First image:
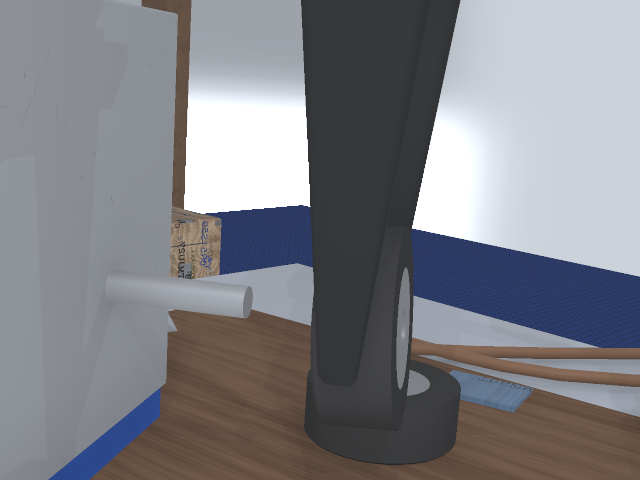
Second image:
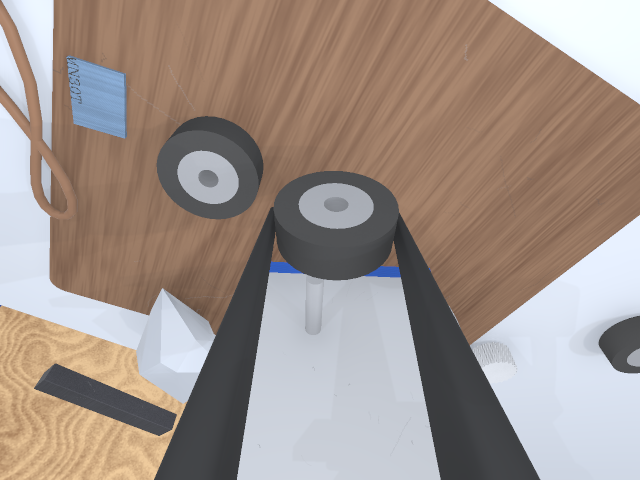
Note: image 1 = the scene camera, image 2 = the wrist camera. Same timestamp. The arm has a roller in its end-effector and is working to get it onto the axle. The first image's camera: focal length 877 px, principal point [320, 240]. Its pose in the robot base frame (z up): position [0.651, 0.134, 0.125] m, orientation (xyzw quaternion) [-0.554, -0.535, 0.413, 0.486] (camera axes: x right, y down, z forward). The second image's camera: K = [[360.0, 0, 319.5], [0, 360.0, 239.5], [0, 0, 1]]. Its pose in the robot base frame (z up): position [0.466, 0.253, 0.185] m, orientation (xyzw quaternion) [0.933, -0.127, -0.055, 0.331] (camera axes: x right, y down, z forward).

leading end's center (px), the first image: [330, 323]
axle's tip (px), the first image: [247, 302]
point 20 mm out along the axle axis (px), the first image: [322, 311]
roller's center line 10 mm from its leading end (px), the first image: [370, 326]
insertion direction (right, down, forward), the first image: [-0.97, -0.10, 0.21]
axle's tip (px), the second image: [315, 278]
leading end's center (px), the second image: [334, 238]
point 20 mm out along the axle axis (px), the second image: [316, 245]
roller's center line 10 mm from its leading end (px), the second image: [335, 220]
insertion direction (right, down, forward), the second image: [-0.04, 0.77, 0.63]
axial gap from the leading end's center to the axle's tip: 23.8 mm
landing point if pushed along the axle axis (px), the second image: [331, 277]
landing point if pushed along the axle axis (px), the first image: [238, 312]
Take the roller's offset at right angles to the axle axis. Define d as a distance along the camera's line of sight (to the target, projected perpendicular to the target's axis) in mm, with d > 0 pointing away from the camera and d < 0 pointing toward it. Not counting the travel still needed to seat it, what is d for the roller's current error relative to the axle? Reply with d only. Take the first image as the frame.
-7.0
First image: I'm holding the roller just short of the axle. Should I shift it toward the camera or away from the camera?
I should shift it away from the camera.
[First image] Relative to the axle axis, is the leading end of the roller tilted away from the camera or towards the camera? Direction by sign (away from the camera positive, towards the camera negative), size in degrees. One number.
0
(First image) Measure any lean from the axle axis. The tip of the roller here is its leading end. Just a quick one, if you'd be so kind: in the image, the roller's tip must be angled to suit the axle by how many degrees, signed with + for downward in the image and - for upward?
-4°
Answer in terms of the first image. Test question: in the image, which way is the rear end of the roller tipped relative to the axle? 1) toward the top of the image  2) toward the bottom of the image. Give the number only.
1
